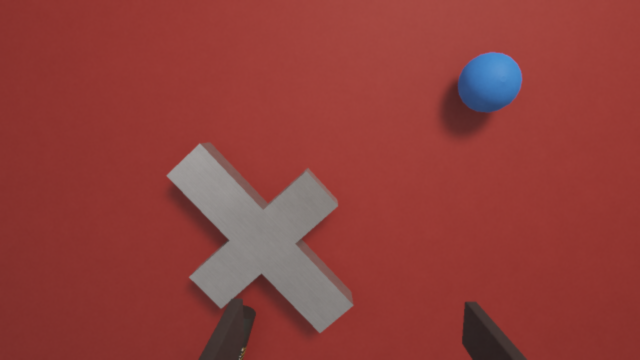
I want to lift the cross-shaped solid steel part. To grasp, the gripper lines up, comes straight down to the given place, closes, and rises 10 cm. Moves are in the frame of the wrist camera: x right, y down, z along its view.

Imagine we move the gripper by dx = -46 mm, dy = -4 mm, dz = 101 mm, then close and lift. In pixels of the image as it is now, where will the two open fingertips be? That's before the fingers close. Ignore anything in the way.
(204, 245) and (318, 246)

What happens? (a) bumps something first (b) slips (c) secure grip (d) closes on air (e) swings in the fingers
d

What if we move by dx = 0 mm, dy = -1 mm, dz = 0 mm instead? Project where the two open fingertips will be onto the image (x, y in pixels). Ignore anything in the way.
(244, 316) and (462, 319)

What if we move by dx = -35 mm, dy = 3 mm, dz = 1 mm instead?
(137, 326) and (352, 329)

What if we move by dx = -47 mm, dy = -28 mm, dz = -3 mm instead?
(93, 231) and (315, 234)
